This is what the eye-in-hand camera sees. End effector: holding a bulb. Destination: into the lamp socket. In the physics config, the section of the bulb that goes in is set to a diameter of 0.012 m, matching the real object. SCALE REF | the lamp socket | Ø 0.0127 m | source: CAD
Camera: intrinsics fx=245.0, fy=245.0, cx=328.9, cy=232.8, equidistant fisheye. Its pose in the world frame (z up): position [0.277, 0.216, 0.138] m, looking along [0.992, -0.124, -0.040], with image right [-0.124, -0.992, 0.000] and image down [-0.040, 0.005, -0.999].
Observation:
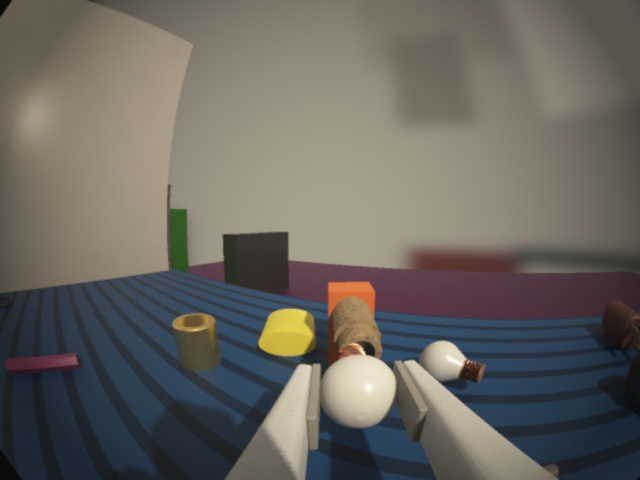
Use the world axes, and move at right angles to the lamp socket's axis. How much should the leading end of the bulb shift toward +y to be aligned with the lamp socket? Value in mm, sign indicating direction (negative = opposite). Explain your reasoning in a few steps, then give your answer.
Move to the right ≈ 4.0 mm, along [-0.12, -0.97, 0.20]
Move further from the camera ≈ 0.6 mm, along [-0.03, -0.20, -0.98]
y: 4.0 × -0.97 + 0.6 × -0.2 = -4.0 mm
So: -4.0
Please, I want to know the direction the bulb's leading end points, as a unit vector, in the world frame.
[0.99, -0.12, -0.04]
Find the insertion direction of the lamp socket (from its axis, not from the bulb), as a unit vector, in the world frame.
[0.99, -0.12, 0.00]
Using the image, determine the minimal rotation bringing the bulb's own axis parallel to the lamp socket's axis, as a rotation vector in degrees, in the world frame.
[0, -2, 0]
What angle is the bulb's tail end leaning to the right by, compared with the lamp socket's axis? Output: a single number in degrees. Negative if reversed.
1
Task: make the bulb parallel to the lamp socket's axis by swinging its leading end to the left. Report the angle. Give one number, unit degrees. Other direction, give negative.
-1
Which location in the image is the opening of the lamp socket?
[360, 353]
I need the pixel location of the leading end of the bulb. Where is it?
[351, 354]
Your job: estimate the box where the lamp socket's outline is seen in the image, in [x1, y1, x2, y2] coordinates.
[346, 340, 375, 365]
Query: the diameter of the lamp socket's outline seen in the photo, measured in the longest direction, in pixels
30 px
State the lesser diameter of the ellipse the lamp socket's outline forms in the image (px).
24 px
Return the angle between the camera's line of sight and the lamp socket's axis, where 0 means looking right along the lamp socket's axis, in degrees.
31 degrees
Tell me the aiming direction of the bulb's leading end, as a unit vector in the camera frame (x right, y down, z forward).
[0.00, 0.00, 1.00]
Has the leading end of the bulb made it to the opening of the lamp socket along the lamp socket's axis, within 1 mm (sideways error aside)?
Yes
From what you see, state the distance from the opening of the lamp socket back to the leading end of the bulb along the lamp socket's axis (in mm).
0.4 mm
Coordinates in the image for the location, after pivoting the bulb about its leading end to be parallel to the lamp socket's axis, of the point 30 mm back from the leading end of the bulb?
[359, 399]
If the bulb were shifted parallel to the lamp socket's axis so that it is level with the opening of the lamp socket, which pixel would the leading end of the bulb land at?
[351, 354]
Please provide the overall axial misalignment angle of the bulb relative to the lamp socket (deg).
2 degrees
